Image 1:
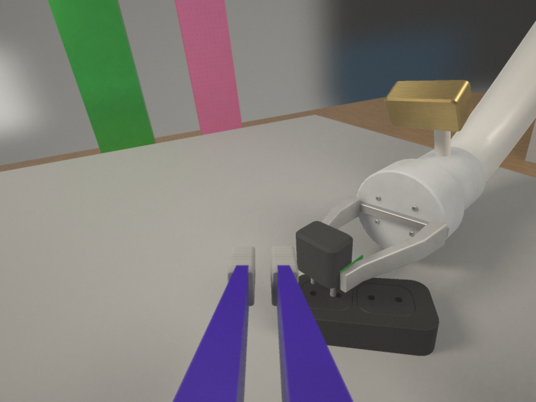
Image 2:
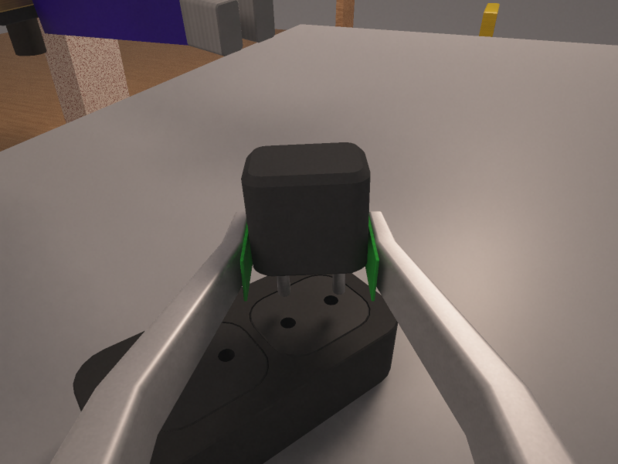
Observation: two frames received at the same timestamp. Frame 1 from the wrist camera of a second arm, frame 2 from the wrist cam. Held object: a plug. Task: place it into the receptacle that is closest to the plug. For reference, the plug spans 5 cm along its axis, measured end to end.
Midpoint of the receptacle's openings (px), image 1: (325, 294)
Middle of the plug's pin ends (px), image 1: (323, 288)
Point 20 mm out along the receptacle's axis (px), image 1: (325, 273)
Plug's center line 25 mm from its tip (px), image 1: (323, 262)
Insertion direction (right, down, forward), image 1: [0.11, 0.89, 0.43]
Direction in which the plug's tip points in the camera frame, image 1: [0.09, 0.88, 0.47]
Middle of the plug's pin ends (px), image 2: (311, 292)
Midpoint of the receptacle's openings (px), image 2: (310, 311)
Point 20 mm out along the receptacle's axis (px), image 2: (310, 266)
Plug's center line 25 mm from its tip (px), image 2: (308, 232)
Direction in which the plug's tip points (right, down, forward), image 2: [0.05, 0.83, 0.55]
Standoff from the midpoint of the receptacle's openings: 6.6 mm
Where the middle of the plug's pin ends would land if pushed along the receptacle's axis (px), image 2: (311, 306)
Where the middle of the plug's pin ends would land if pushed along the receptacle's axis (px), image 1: (323, 295)
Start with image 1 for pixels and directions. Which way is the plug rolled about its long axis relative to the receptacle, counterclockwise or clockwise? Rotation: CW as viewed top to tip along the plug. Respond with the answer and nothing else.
Clockwise
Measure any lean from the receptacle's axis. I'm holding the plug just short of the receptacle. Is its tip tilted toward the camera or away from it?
Away from the camera.
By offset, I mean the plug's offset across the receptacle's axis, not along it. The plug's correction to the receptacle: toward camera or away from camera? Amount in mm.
Away from camera, 1.4 mm.
